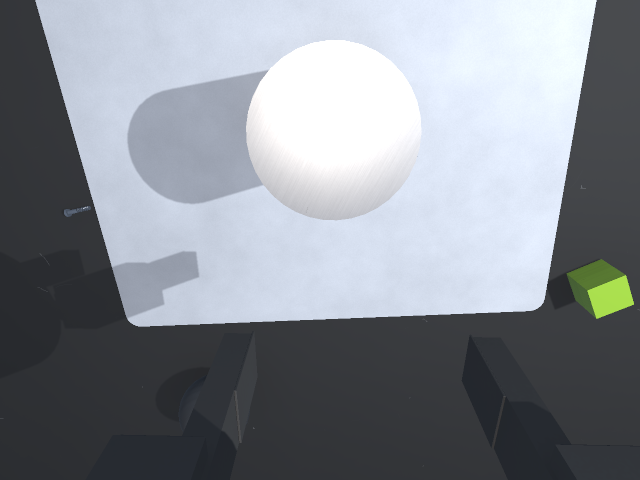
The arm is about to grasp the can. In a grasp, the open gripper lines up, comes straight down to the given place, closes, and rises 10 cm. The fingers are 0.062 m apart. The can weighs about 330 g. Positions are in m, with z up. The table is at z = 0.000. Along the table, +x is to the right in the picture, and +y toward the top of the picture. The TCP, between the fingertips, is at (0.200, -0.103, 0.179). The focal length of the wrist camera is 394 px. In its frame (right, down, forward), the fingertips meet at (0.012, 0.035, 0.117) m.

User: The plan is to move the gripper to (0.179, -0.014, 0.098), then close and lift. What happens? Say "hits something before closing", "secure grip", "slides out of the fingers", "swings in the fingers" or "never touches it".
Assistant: hits something before closing

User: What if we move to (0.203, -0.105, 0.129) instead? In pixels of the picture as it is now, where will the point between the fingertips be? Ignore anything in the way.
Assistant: (356, 282)

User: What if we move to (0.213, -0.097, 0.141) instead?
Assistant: (388, 280)
